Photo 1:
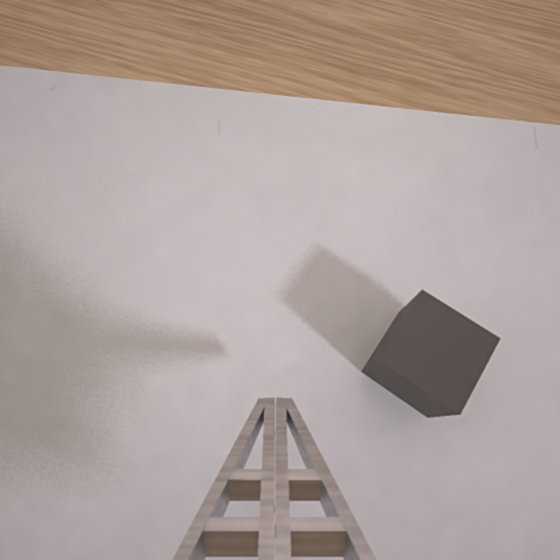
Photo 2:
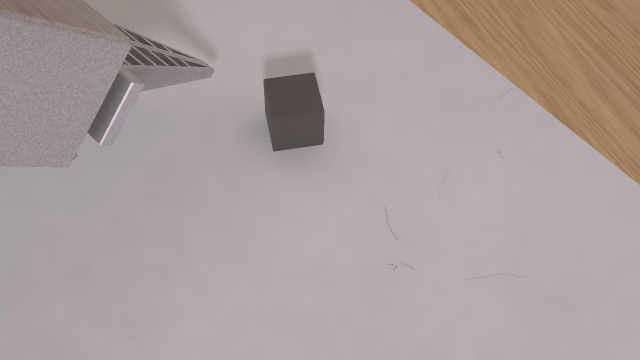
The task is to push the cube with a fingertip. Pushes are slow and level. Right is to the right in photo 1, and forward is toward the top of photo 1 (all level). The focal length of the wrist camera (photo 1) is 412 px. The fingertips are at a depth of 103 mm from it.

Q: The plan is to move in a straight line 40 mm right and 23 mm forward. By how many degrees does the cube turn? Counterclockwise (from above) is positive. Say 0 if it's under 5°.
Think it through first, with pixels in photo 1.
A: The push goes from (275, 404) to (423, 314).
In photo 1, it goes mostly right.
The center of mass is at (425, 356). Projected to the push's height, it's at (433, 352).
The push's line passes above the center of mass.
Pushing right, above the center of mass, turns it clockwise.
Answer: -43

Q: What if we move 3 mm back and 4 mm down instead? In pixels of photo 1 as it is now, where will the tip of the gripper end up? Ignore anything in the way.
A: (275, 419)
